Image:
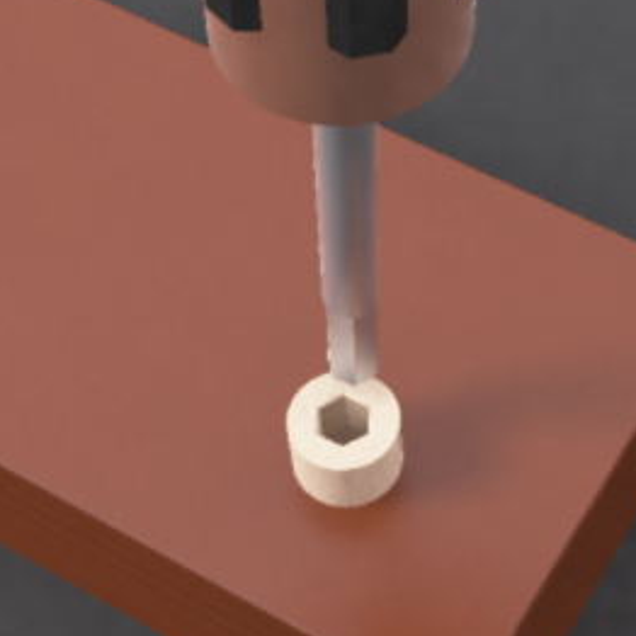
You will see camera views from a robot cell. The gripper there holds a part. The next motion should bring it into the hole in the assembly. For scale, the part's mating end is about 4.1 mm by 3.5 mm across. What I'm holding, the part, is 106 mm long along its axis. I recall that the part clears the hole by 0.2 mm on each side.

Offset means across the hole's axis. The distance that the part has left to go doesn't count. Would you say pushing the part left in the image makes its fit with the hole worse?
No

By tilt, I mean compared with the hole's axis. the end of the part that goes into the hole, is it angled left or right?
left

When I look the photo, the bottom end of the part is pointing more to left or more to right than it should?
left

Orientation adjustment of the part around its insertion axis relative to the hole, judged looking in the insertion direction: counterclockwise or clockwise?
clockwise

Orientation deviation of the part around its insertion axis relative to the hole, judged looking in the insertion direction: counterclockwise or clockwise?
counterclockwise

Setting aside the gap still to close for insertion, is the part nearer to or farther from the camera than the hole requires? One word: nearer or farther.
farther
